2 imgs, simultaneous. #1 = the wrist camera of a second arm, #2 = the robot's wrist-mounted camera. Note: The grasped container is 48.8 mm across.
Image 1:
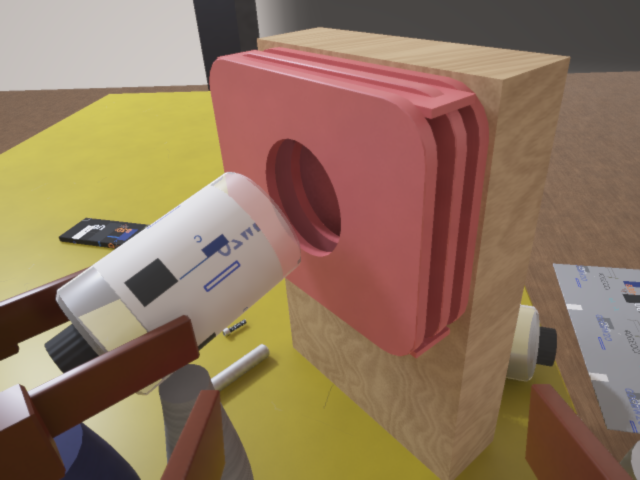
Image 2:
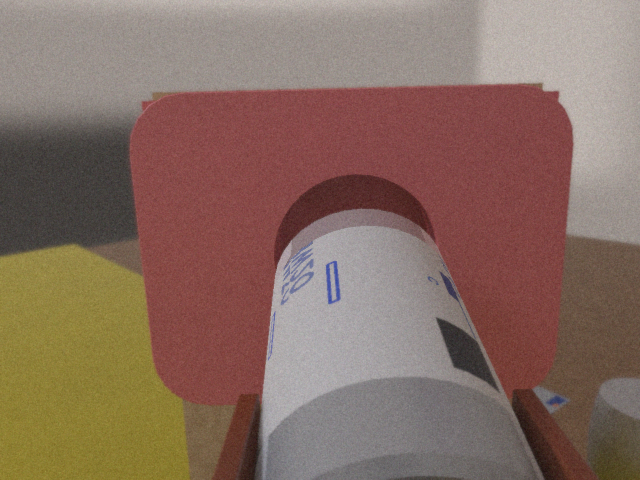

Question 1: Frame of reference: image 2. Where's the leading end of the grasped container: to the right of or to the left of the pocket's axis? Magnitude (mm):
Left, 0.4 mm
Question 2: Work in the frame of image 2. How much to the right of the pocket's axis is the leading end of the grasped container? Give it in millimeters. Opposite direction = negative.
-0.4
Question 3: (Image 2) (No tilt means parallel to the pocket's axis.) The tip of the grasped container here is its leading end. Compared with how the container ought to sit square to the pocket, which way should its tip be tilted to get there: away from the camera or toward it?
Away from the camera
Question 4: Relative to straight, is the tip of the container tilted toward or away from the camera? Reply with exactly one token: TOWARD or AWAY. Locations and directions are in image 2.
TOWARD
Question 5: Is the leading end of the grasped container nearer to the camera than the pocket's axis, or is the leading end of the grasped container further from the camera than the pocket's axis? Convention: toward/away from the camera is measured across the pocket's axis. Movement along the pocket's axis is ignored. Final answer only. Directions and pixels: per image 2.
Further
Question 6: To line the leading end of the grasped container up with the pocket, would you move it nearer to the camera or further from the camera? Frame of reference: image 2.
Nearer
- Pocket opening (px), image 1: (300, 199)
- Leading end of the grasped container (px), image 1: (264, 218)
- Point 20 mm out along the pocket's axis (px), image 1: (262, 215)
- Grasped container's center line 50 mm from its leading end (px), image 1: (164, 295)
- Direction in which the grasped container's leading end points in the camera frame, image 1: [0.71, -0.59, 0.38]
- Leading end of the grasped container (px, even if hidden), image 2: (359, 281)
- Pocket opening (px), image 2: (356, 256)
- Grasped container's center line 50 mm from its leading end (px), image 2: (382, 420)
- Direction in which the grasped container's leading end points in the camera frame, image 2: [-0.04, -0.48, 0.88]
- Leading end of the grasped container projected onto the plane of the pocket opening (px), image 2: (356, 263)
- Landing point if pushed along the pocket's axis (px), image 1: (300, 203)
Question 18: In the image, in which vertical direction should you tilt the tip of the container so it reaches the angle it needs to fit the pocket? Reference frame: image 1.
Down
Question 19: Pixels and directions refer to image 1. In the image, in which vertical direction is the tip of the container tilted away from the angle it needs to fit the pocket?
Up
